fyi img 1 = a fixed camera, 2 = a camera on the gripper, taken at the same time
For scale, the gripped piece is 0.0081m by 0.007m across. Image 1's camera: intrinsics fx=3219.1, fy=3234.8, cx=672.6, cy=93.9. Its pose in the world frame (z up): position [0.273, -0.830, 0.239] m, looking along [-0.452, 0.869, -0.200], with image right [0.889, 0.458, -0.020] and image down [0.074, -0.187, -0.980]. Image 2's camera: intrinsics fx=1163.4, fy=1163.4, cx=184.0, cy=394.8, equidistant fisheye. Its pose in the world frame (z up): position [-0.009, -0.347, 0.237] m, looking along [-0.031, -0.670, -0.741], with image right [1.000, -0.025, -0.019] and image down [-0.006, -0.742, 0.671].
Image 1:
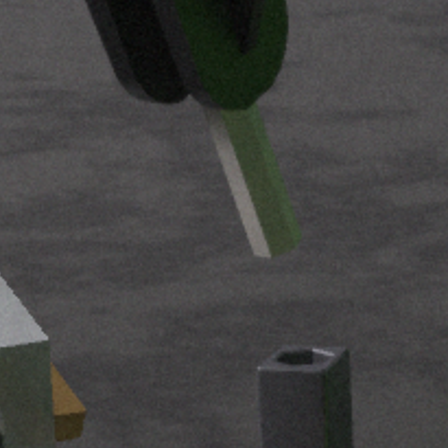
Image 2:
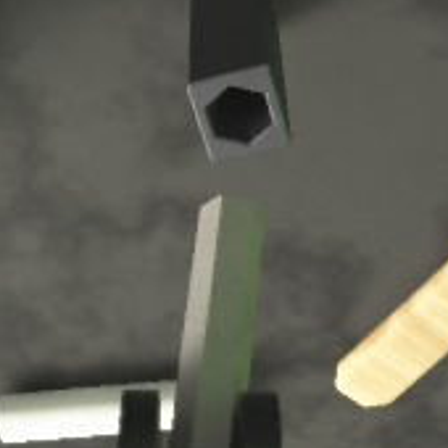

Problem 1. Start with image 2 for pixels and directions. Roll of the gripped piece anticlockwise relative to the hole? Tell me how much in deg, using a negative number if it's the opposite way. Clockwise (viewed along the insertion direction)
+2
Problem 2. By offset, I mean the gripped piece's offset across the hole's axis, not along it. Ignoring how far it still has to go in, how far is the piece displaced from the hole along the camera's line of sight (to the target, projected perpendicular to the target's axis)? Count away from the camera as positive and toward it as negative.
+3.5 mm
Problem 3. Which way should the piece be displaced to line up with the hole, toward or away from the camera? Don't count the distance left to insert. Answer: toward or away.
toward
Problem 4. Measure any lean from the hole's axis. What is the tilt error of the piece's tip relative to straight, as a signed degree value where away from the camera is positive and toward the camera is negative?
-18°
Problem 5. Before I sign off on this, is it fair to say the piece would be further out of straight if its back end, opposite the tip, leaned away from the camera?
Yes
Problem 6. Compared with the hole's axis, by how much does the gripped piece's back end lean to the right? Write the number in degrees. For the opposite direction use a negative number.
-6
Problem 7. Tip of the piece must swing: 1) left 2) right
1
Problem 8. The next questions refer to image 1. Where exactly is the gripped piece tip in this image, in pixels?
[278, 245]
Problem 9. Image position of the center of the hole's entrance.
[303, 357]
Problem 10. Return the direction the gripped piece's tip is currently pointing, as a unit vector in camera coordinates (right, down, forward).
[0.25, 0.88, 0.41]
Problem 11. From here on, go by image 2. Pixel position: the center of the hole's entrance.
[240, 116]
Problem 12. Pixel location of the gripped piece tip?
[232, 214]
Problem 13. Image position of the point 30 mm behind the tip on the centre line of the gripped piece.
[207, 428]
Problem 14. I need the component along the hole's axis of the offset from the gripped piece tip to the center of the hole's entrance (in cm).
1.88 cm
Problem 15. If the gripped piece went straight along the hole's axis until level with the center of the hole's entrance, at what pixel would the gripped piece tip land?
[230, 139]
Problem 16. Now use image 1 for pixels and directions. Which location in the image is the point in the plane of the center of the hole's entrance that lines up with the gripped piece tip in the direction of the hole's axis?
[283, 361]
